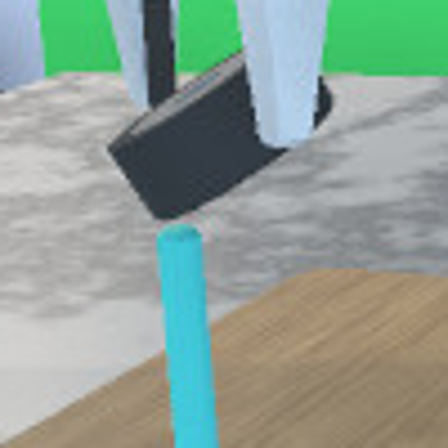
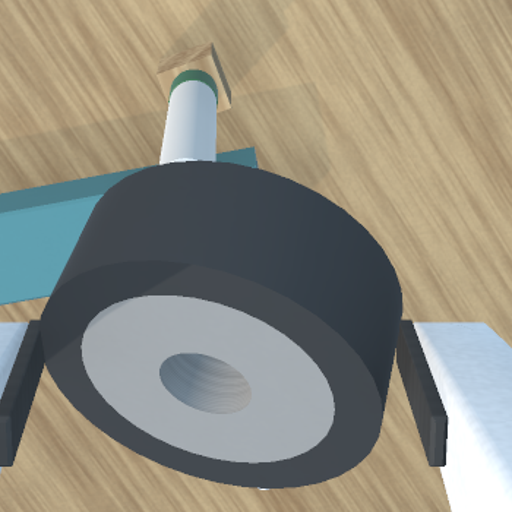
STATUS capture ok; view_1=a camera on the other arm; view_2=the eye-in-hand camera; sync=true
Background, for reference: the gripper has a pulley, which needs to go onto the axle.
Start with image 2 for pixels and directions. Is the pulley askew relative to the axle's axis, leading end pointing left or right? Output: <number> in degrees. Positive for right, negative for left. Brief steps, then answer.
Leading end at [241, 275]
10 mm back along its center line: [213, 358]
If it were straight, that would be at [243, 323]
The difference has a component of 28.2 px left
At about 11.17 px/mm, that's 28.2 / 11.17 = 2.5 mm
Its tail end leans asin(2.5 / 10) = 14° that way, so its leading end points right
Final answer: +14
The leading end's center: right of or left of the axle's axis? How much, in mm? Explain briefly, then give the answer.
Leading end at [241, 275], axle at [174, 311]
Gap along the axis ≈ 9.7 mm
Pushed straight on, it lands at [239, 236]
Its miss has a component of 62.9 px right
Scale that way ≈ 9.39 px/mm
Offset = 62.9 / 9.39 = 6.7 mm
Final answer: 6.7 mm right
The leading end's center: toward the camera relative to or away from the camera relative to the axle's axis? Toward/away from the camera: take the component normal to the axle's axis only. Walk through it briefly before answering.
Image 2: leading end at [241, 275], axle at [174, 311]
Image 1: leading end at [246, 161], axle at [178, 228]
Let g be the gap along the axis, d the offset away from image 2's camera, and s the offset to the right in image 2
s ≈ 6.7 mm
In image 2 it looks -3.9 mm out along the axis: 0.45 g + 0.89 d - 0.05 s = -3.9
In image 1 it looks 8.8 mm out along the axis: 0.97 g - 0.1 d - 0.23 s = 8.8
Solving: g = 9.7 mm, d = -8.9 mm
Final answer: Toward
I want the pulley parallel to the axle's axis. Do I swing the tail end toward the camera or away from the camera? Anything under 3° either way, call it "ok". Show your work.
Leading end at [241, 275]
10 mm back along its center line: [213, 358]
If it were straight, that would be at [243, 323]
The difference has a component of 42.5 px away from the camera
At about 10.16 px/mm, that's 42.5 / 10.16 = 4.2 mm
Its tail end leans asin(4.2 / 10) = 25° that way, so its leading end points toward the camera
Final answer: Toward
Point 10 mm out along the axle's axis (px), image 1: [172, 162]
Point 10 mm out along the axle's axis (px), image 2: [170, 357]
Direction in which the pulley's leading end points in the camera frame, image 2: [0.27, -0.61, 0.74]
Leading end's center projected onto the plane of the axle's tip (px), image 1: [250, 226]
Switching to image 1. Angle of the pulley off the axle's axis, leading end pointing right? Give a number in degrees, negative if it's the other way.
+29
